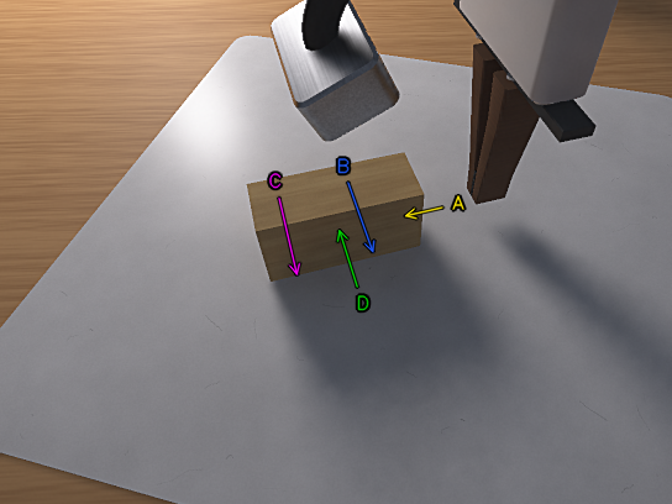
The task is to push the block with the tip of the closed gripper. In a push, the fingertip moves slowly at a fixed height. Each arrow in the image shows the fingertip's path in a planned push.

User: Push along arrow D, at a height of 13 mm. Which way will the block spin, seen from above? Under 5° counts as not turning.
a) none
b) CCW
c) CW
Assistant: a
